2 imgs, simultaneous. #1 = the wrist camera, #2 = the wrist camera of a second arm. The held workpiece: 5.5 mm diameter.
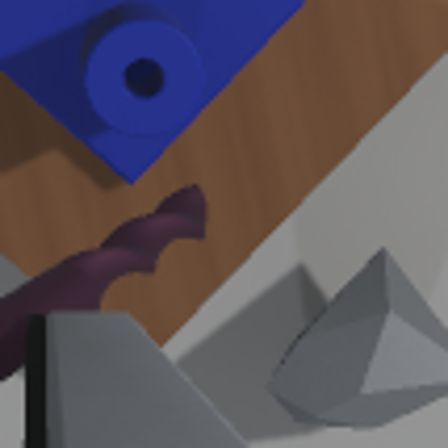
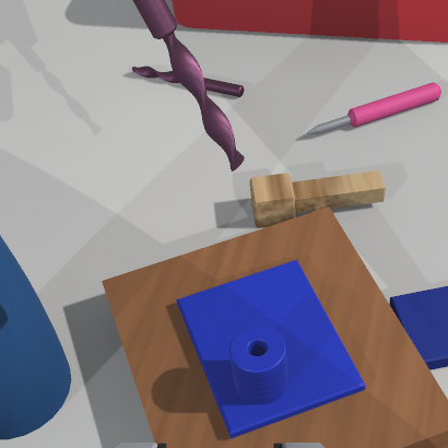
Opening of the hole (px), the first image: (143, 79)
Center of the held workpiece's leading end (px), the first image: (196, 210)
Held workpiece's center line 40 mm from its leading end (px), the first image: (32, 318)
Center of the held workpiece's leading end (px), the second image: (237, 163)
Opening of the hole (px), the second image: (257, 347)
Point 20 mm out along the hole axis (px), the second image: (252, 307)
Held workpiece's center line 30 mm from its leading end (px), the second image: (172, 43)
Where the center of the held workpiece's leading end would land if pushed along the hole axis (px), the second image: (259, 348)
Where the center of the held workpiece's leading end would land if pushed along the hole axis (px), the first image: (149, 79)
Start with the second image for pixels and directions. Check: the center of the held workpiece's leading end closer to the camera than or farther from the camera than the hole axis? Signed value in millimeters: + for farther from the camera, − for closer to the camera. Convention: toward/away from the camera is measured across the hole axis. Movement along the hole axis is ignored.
-1
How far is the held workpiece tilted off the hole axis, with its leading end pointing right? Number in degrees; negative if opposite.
20
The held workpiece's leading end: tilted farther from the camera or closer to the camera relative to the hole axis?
Closer
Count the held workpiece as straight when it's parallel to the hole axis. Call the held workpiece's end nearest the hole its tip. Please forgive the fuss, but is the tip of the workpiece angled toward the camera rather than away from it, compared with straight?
Yes
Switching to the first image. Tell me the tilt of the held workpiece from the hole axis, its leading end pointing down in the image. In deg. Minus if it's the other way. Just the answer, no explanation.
1
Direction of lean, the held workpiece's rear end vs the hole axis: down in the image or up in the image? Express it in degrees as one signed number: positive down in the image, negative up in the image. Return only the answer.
-1
